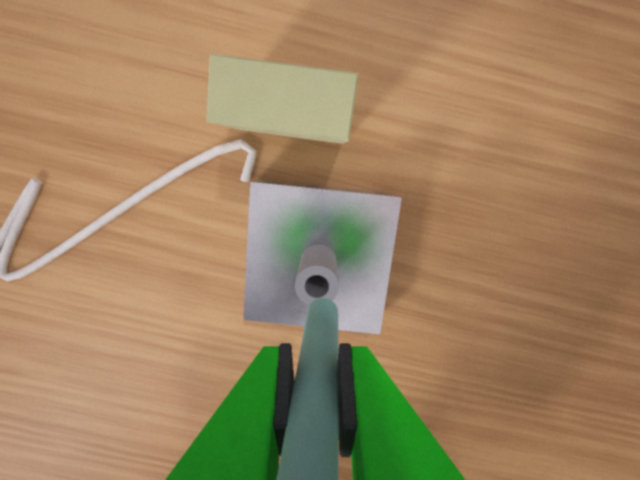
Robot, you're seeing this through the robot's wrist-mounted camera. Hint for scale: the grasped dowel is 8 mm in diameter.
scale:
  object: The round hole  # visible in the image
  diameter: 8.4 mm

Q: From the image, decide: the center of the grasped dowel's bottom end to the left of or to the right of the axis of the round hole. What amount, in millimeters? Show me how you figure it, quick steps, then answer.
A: Tip at [322, 312], round hole at [316, 286]
Gap along the axis ≈ 27.9 mm
Pushed straight in, it lands at [323, 275]
Its miss has a component of 6.2 px right
Scale that way ≈ 2.96 px/mm
Offset = 6.2 / 2.96 = 2.1 mm
So: right, 2.1 mm
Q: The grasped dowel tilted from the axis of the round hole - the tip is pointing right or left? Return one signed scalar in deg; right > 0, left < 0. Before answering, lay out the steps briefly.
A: Tip at [322, 312]
30 mm back along its center line: [315, 389]
If it were straight, that would be at [321, 386]
The difference has a component of 5.3 px left
At about 5.6 px/mm, that's 5.3 / 5.6 = 0.9 mm
Its back end leans asin(0.9 / 30) = 2° that way, so its tip points right
So: 2
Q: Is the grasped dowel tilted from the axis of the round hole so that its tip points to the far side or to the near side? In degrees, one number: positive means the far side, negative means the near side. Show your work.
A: Tip at [322, 312]
30 mm back along its center line: [315, 389]
If it were straight, that would be at [321, 386]
The difference has a component of 3.4 px to the far side
At about 4.85 px/mm, that's 3.4 / 4.85 = 0.7 mm
Its back end leans asin(0.7 / 30) = 1° that way, so its tip points to the near side
So: -1
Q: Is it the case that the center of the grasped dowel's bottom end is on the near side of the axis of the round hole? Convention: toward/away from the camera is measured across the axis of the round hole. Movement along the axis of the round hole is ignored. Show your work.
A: Tip at [322, 312], round hole at [316, 286]
Gap along the axis ≈ 27.9 mm
Pushed straight in, it lands at [323, 275]
Its miss has a component of 11.5 px to the near side
Scale that way ≈ 2.79 px/mm
Offset = 11.5 / 2.79 = 4.1 mm
So: yes
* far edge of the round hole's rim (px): [316, 297]
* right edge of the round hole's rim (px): [329, 287]
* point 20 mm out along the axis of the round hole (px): [315, 312]
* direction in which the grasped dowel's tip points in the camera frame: [0.06, -0.27, 0.96]
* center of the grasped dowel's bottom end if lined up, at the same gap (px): [314, 326]
